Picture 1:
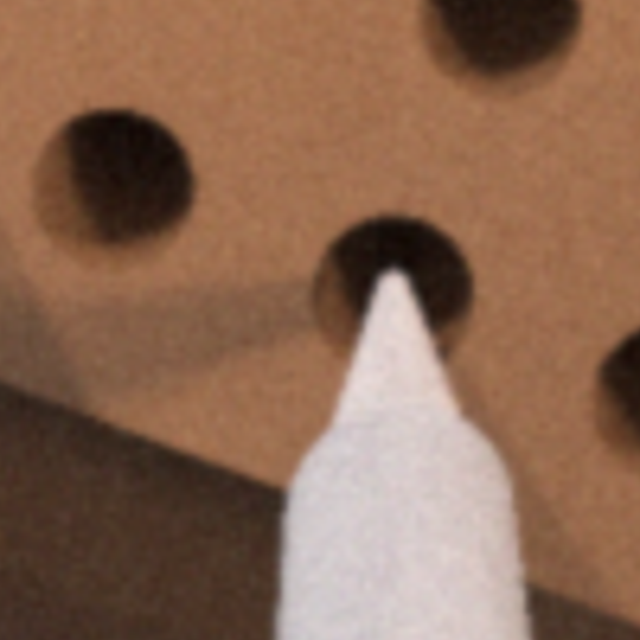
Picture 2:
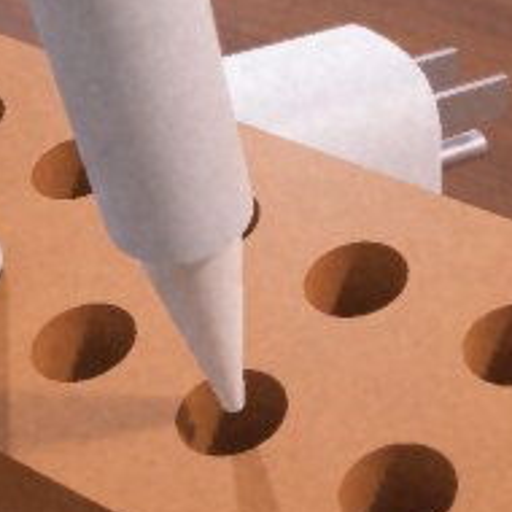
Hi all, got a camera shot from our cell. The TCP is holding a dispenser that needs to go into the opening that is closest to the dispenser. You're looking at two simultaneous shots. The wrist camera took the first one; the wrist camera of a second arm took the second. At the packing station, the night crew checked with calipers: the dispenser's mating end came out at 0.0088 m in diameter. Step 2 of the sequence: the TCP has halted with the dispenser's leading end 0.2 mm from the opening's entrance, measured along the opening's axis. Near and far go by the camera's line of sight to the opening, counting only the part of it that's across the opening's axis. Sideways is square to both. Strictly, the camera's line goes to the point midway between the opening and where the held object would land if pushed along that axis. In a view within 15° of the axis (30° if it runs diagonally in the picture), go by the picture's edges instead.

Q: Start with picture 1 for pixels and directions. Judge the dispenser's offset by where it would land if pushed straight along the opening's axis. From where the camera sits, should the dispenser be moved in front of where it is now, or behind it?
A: behind

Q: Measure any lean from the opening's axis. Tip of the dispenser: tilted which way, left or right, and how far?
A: 6° to the left

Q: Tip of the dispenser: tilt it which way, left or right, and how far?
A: 6° to the right
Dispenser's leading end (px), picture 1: [392, 287]
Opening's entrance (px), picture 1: [393, 296]
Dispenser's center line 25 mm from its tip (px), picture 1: [400, 540]
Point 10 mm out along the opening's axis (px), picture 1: [376, 382]
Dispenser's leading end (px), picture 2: [233, 404]
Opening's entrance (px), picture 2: [231, 411]
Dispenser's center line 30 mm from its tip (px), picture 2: [159, 139]
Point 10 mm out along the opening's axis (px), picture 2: [198, 333]
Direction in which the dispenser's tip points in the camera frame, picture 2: [0.00, 0.58, 0.81]
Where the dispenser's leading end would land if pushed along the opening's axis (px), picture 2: [234, 406]
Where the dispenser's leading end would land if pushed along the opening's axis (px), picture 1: [393, 285]
